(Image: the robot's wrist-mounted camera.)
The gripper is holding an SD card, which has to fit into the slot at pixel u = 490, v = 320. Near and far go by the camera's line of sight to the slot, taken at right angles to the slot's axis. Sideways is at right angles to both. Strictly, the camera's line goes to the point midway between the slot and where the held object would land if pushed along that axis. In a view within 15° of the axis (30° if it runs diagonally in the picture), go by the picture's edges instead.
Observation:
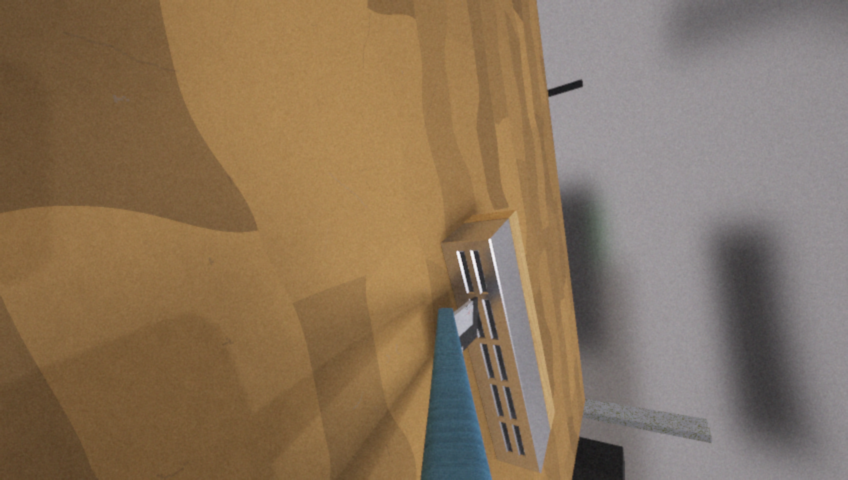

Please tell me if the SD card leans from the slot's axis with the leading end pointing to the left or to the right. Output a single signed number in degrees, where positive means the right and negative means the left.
8

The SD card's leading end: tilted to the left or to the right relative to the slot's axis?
right

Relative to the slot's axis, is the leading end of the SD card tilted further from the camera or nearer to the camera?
further

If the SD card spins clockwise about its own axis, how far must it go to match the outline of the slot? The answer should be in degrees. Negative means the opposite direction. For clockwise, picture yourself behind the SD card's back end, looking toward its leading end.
-10

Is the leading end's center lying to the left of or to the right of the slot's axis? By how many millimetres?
left, 7.7 mm

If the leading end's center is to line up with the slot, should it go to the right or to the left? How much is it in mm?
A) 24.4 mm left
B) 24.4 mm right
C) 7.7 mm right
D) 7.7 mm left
C

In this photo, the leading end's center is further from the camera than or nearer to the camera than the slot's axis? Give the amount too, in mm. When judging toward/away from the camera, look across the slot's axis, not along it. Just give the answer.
nearer, 3.1 mm
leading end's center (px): [476, 316]
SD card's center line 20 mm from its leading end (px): [458, 332]
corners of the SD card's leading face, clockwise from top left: [474, 296], [478, 296], [477, 336], [474, 335]
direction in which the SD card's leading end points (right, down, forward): [0.56, -0.21, 0.80]
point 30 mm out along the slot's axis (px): [471, 353]

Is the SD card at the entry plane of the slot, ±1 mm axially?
no
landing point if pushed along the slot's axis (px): [481, 308]
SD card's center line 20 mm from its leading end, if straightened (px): [462, 338]
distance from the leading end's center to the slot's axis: 8.3 mm
